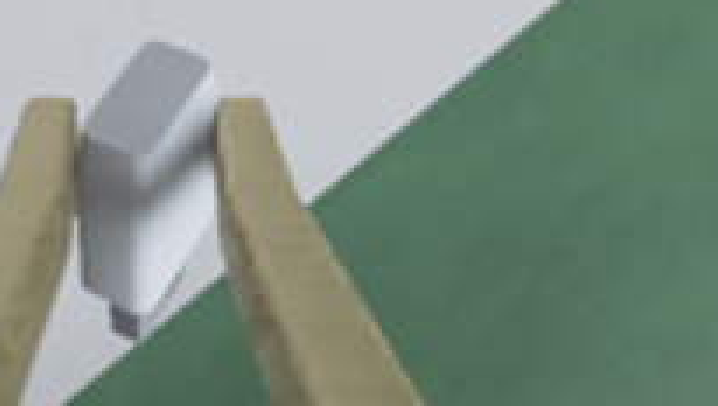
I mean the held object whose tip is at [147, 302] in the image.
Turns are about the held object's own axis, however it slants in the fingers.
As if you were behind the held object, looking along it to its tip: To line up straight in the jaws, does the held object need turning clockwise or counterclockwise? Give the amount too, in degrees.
counterclockwise, 29°
